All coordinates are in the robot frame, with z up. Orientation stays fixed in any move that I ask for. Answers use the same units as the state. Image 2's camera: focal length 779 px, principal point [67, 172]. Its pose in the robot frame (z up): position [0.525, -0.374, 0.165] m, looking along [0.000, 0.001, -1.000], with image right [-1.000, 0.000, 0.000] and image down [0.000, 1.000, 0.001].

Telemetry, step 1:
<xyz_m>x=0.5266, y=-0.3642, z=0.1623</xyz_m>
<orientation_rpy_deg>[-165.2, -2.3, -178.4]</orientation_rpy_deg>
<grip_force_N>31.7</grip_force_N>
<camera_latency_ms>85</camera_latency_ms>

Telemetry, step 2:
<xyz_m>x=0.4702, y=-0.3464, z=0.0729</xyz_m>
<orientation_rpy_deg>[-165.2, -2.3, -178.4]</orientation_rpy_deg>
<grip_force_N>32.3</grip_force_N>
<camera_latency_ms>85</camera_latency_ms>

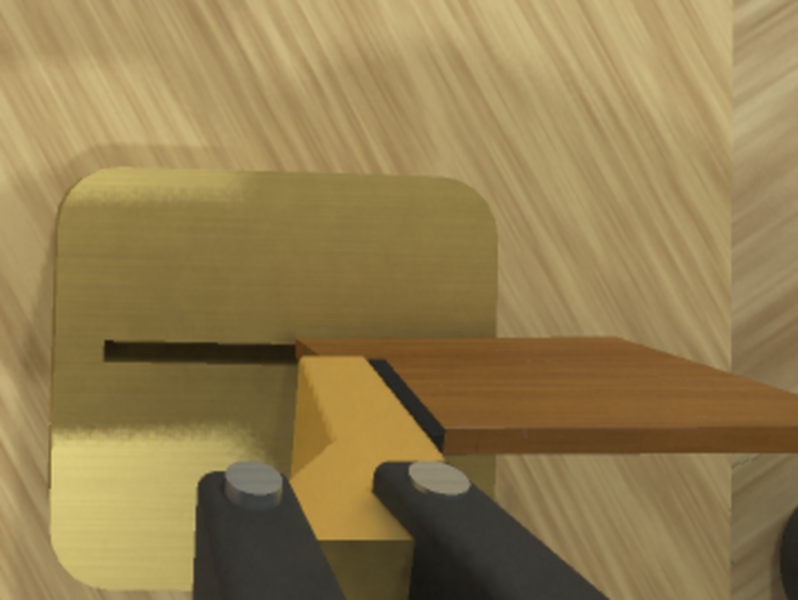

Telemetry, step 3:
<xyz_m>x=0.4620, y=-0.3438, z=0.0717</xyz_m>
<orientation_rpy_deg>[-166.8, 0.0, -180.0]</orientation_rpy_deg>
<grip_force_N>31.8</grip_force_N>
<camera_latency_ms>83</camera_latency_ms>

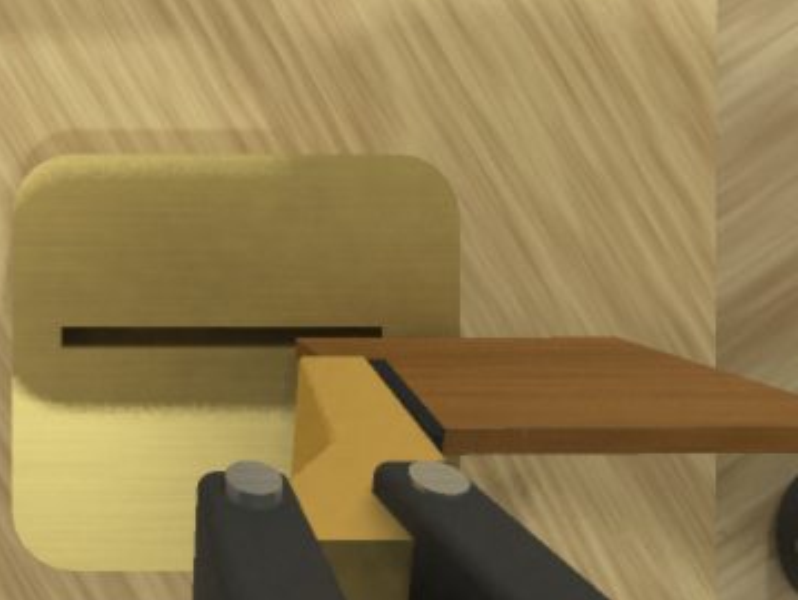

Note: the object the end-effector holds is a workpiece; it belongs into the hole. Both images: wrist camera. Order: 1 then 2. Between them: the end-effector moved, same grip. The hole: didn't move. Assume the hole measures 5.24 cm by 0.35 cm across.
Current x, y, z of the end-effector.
x=0.4620, y=-0.3438, z=0.0717
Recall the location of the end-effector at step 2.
x=0.4702, y=-0.3464, z=0.0729
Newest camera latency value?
83 ms
